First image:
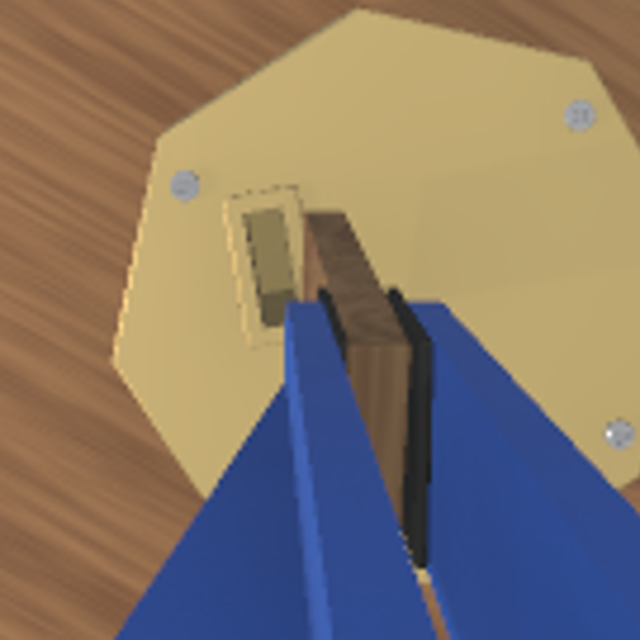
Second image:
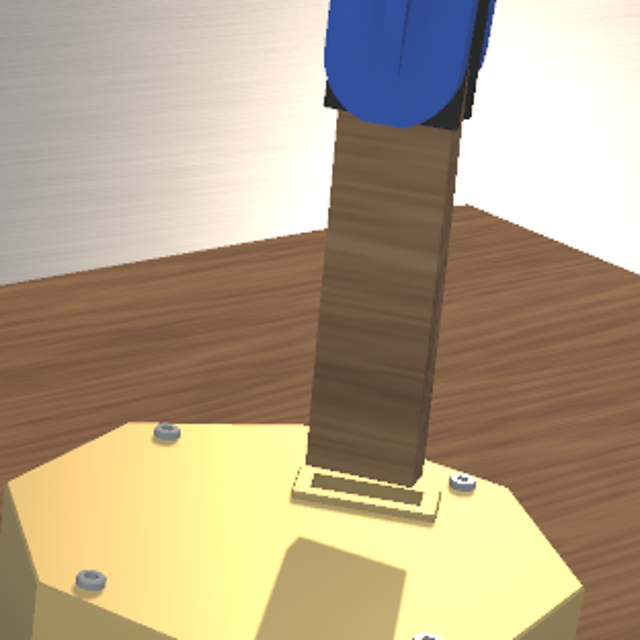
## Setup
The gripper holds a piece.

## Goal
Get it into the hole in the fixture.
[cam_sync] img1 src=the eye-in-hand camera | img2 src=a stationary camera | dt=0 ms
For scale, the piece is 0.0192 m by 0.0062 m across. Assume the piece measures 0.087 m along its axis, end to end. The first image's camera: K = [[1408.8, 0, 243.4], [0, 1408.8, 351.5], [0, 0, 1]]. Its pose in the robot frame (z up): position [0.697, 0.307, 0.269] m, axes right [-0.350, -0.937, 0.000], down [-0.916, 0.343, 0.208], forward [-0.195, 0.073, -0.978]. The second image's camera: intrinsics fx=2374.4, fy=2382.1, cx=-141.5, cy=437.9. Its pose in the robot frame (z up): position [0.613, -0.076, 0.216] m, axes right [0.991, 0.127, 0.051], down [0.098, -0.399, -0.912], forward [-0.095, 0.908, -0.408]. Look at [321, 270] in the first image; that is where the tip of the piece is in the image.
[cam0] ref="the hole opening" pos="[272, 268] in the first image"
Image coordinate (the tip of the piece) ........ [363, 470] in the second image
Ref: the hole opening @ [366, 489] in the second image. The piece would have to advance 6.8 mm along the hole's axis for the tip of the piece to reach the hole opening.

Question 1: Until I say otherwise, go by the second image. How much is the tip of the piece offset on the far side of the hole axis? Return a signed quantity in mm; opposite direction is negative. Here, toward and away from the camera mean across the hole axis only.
-7.6

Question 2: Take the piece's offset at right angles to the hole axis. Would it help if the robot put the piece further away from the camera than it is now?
Yes

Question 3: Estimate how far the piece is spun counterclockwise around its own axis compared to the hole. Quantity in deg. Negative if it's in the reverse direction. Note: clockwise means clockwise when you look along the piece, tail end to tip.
-11.5

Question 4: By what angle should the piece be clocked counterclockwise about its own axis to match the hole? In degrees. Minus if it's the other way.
11.5

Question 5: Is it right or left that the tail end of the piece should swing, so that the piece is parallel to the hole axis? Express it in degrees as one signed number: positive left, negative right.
-2.5
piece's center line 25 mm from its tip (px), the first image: [332, 304]
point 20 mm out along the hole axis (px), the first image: [275, 288]
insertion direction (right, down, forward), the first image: [0.00, -0.21, 0.98]
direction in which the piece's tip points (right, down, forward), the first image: [-0.01, -0.25, 0.97]
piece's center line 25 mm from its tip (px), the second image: [377, 336]
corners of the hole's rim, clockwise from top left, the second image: [314, 472], [424, 491], [420, 506], [309, 487]
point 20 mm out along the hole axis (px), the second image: [382, 385]
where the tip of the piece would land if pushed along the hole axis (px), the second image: [358, 506]
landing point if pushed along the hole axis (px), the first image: [319, 264]

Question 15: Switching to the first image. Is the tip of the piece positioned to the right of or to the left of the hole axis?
right

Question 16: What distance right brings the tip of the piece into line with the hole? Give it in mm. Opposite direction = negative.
-7.6
